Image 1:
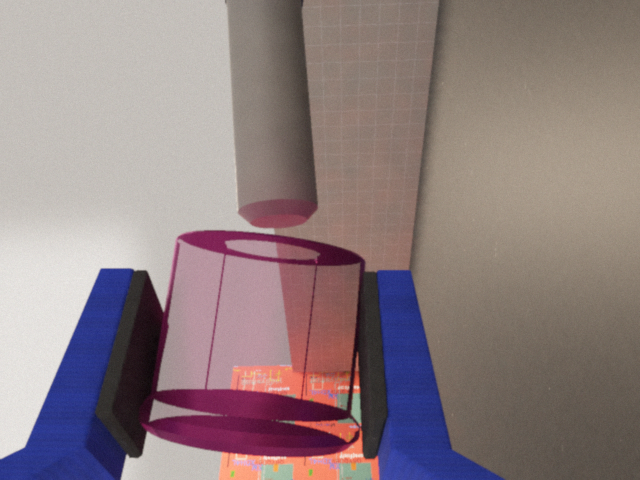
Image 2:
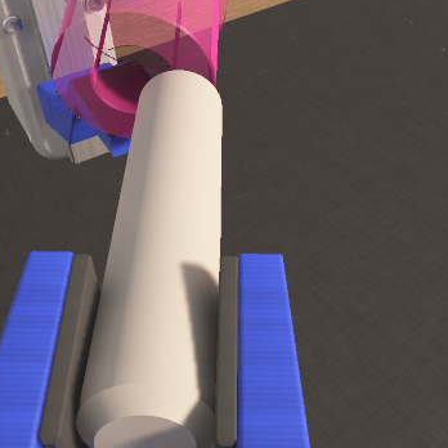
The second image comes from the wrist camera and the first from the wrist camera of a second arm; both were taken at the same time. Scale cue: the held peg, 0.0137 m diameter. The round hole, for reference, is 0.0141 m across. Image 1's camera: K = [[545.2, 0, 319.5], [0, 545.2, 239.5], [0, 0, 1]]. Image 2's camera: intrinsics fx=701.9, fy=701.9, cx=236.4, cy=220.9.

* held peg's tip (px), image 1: (278, 221)
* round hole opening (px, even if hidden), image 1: (272, 250)
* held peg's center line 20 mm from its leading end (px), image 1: (271, 111)
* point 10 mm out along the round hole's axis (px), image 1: (280, 186)
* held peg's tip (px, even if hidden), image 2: (181, 101)
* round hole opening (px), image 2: (133, 81)
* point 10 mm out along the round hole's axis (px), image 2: (127, 120)
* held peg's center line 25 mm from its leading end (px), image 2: (171, 192)
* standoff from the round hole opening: 6.3 mm
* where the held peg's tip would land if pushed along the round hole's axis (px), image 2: (183, 77)
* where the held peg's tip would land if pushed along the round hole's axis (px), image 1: (274, 258)
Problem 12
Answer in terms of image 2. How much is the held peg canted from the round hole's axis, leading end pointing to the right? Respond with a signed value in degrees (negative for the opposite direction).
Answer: 1
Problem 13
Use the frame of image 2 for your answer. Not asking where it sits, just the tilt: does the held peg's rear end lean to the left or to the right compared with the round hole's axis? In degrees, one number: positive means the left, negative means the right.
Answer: 1
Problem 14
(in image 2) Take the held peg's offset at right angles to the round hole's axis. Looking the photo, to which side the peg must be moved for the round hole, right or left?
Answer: Left
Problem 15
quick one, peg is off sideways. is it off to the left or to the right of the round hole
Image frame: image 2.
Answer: to the right
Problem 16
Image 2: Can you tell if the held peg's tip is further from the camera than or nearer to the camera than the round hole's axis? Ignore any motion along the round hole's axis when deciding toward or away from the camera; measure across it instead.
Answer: nearer
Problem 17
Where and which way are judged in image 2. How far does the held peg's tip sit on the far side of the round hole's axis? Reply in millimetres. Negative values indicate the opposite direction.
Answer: -2.3
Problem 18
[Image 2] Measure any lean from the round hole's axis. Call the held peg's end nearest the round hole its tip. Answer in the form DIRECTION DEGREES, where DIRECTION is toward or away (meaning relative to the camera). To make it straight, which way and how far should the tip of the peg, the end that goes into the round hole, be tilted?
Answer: toward 11
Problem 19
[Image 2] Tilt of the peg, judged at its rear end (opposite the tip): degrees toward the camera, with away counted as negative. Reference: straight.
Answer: 11°
